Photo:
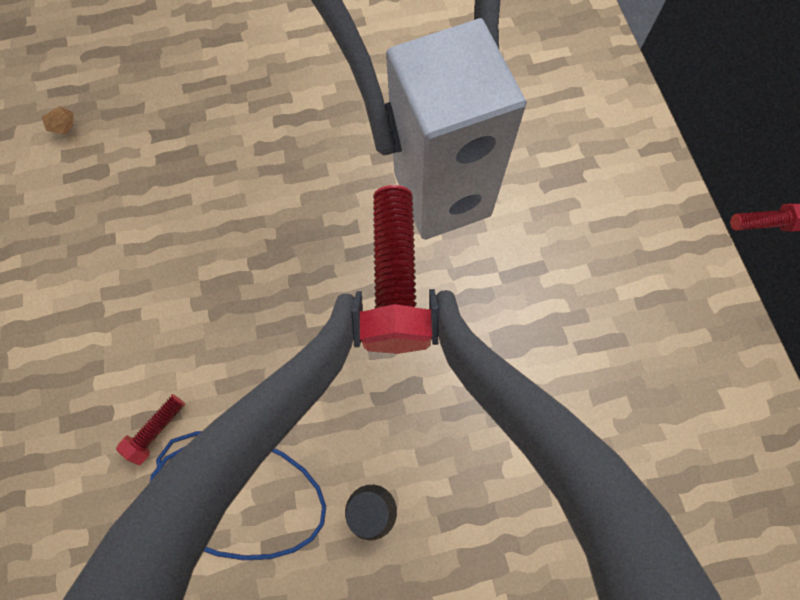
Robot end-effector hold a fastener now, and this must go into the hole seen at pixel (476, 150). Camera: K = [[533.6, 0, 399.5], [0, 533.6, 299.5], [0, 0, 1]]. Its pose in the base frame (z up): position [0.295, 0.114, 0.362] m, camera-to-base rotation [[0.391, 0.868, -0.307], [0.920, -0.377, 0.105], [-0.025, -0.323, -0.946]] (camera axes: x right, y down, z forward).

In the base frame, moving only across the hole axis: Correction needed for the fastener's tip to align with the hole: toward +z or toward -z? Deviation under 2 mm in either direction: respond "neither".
+z
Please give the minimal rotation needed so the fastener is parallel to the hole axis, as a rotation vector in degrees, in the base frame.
[1, 0, 19]
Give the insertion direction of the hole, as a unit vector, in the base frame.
[-1.00, 0.04, 0.03]
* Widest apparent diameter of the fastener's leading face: 39 px
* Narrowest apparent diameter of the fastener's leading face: 19 px
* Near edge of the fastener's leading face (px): (387, 184)
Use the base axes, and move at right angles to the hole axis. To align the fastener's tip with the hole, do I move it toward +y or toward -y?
+y
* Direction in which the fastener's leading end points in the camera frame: [-0.03, -0.95, 0.31]
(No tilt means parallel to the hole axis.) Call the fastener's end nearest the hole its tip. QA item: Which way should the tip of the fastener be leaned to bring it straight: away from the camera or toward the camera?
The tip should be leaned 5° toward the camera.
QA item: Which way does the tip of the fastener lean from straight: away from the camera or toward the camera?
The tip leans 5° away from the camera.
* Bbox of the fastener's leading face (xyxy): [373, 184, 412, 203]
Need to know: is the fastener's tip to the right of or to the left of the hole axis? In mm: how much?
27.1 mm left
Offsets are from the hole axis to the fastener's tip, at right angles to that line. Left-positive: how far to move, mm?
-27.1 mm
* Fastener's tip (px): (392, 194)
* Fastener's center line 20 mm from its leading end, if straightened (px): (417, 253)
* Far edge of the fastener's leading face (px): (397, 203)
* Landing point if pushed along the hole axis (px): (390, 189)
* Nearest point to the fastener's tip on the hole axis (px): (478, 155)
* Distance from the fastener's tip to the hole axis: 27.2 mm
